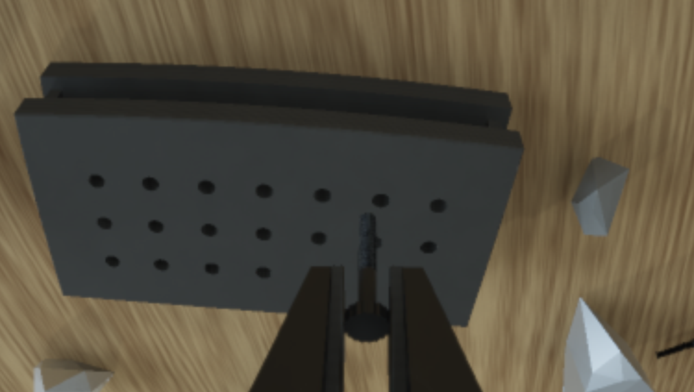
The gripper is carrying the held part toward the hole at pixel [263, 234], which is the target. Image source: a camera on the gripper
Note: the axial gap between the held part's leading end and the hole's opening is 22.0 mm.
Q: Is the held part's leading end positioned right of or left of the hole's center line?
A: right
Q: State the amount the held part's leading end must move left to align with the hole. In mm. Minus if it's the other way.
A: 19.8
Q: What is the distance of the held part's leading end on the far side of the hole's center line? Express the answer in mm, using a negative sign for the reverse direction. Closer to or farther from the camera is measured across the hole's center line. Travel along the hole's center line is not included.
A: -26.5
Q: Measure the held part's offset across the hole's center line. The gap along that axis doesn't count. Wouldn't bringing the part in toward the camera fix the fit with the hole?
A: No
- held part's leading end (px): (367, 218)
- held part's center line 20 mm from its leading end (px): (367, 304)
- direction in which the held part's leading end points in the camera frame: [0.01, -0.74, 0.67]
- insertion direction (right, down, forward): [0.02, -0.74, 0.67]
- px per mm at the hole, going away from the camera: 3.3
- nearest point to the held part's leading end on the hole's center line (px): (252, 308)
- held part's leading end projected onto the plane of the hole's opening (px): (367, 146)
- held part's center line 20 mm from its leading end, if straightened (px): (367, 304)
